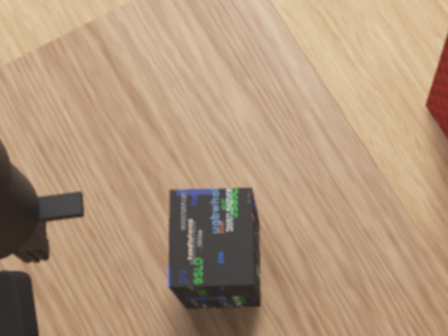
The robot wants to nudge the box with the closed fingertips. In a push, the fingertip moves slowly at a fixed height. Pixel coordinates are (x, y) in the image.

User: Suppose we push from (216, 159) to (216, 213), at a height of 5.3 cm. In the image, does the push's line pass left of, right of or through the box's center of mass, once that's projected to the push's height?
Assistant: Through it

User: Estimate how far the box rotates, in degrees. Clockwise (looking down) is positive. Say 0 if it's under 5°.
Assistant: 0
